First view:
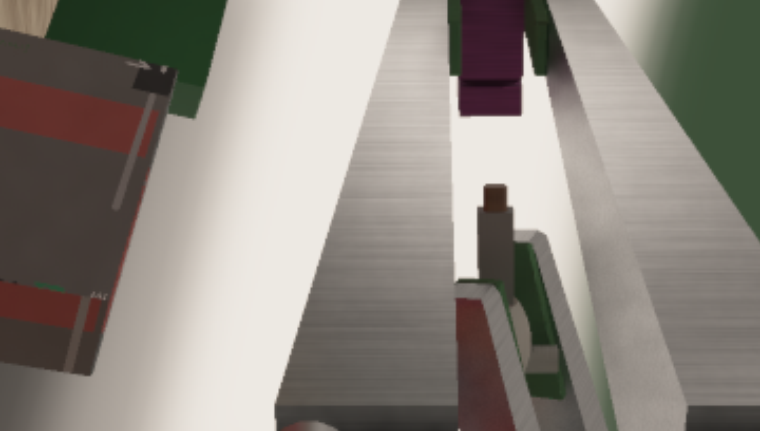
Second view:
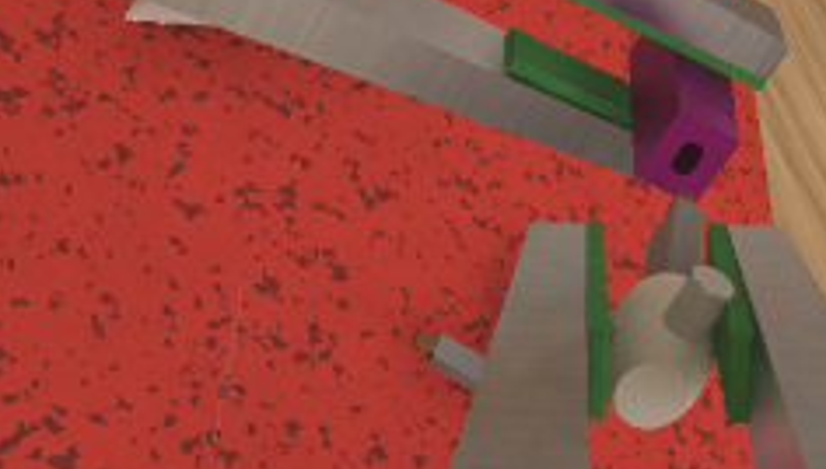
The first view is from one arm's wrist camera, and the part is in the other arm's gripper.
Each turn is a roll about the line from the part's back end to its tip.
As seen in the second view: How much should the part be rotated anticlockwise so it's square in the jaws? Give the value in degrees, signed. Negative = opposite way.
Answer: +27
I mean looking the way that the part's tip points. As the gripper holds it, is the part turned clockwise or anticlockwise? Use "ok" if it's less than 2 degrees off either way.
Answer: Clockwise
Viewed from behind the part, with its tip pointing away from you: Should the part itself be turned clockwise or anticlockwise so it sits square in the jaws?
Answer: Anticlockwise
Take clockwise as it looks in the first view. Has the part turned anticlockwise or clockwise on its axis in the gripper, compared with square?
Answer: Anticlockwise
